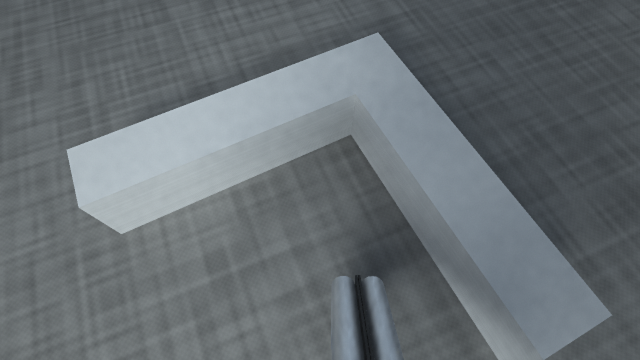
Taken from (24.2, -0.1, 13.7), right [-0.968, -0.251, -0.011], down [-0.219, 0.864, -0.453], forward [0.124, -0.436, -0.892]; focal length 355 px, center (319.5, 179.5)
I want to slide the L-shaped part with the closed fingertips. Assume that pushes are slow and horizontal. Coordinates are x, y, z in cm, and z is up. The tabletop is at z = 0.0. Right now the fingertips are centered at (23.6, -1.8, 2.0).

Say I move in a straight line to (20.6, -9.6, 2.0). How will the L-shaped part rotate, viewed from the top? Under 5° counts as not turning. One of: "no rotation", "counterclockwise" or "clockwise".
counterclockwise

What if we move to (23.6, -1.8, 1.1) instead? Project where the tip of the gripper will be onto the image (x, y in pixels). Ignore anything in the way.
(354, 310)
